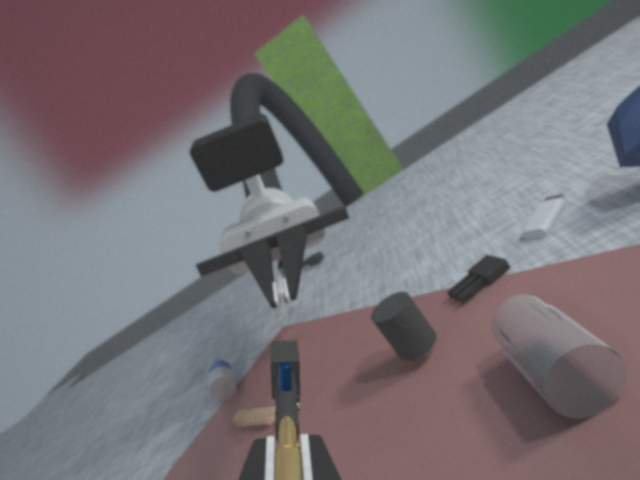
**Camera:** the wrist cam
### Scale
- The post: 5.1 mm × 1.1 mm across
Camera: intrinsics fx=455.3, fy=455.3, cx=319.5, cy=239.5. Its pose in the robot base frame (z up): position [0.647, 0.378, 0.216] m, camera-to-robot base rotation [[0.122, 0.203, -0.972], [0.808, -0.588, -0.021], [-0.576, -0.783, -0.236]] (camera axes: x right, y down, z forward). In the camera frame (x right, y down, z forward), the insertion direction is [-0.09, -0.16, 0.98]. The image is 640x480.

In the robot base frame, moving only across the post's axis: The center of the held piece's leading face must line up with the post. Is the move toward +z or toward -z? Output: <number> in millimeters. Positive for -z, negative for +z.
1.4
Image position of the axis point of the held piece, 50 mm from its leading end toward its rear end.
(287, 430)
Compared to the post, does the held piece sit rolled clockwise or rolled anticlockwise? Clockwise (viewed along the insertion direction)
clockwise
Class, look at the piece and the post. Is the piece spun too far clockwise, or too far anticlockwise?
clockwise
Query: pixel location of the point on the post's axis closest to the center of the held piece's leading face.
(284, 362)
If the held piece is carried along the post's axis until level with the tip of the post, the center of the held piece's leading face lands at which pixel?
(283, 312)
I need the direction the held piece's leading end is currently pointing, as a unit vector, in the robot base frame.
[-1.00, 0.01, -0.05]
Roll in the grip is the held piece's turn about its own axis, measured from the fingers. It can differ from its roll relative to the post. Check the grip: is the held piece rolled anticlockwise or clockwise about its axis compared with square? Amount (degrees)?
0°
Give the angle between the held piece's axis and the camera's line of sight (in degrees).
24°
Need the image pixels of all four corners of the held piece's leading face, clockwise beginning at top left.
(271, 340), (297, 339), (298, 373), (272, 374)
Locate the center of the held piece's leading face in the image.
(284, 357)
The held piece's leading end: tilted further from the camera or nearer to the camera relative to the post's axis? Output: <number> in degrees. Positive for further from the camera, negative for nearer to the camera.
-1
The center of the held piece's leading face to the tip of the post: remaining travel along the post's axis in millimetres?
57.5 mm
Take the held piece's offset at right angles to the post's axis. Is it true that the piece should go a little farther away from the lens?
Yes
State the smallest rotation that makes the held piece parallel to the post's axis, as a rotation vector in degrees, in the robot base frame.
[0, -1, 1]
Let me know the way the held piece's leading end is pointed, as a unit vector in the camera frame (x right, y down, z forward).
[-0.09, -0.17, 0.98]
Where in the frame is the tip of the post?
(283, 315)
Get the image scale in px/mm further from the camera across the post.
1.8
